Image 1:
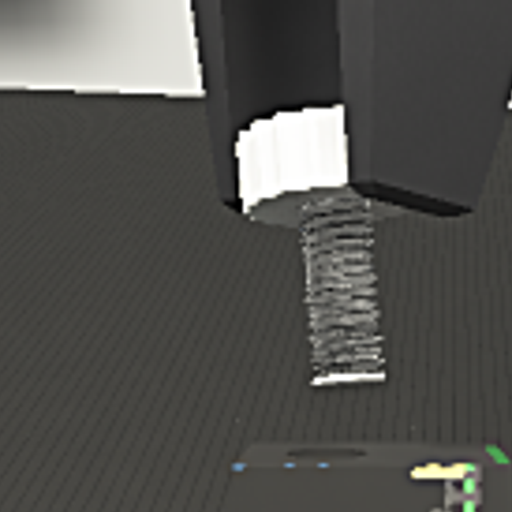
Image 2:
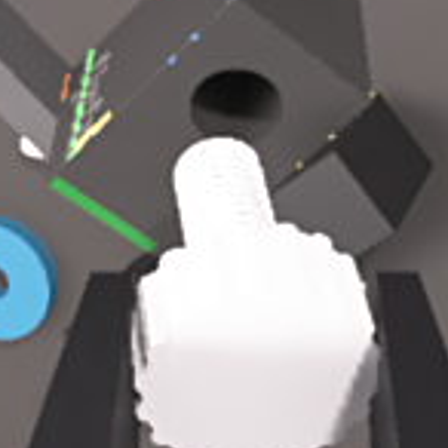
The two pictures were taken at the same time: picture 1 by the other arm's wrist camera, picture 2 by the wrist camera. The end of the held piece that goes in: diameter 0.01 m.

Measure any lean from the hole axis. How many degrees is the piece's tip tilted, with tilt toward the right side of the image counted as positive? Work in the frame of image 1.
4.4°
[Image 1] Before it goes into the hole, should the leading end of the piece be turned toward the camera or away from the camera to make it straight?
away
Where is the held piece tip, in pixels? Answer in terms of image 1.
x=348, y=383
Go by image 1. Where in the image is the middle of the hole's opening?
x=326, y=453
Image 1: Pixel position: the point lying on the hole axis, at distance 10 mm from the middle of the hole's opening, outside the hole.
x=326, y=378
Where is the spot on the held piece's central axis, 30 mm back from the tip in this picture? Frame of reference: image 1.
x=329, y=154
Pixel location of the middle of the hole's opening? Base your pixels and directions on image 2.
x=236, y=107
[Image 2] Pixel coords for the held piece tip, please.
x=217, y=171
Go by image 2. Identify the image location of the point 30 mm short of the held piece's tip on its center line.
x=257, y=366
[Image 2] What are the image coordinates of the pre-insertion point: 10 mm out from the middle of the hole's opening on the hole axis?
x=235, y=158
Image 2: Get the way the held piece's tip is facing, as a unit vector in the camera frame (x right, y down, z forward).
[-0.15, -0.51, 0.85]
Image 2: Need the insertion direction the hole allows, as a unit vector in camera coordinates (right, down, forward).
[0.00, -0.50, 0.87]
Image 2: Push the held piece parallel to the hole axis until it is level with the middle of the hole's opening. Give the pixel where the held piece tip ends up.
x=219, y=123
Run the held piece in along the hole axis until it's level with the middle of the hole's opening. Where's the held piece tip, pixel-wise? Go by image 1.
x=349, y=453
